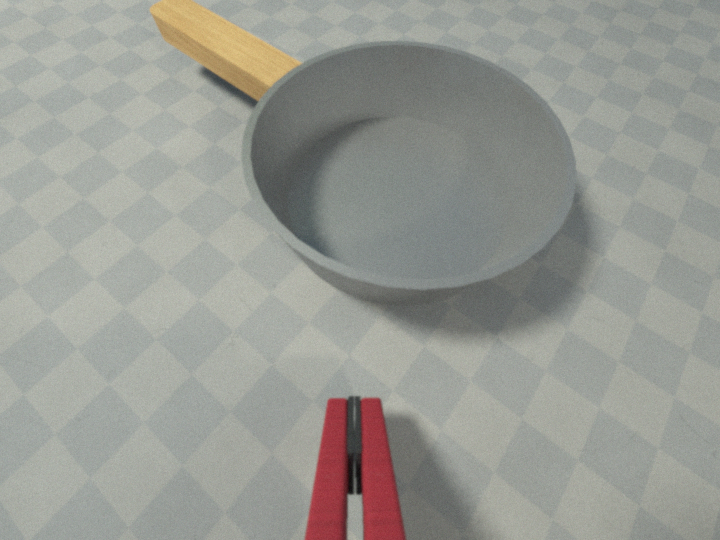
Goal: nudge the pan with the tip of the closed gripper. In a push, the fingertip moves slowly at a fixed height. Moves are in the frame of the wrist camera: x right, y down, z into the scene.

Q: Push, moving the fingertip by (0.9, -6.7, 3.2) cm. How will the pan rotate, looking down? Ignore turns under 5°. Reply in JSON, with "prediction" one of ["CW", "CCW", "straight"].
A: {"prediction": "straight"}
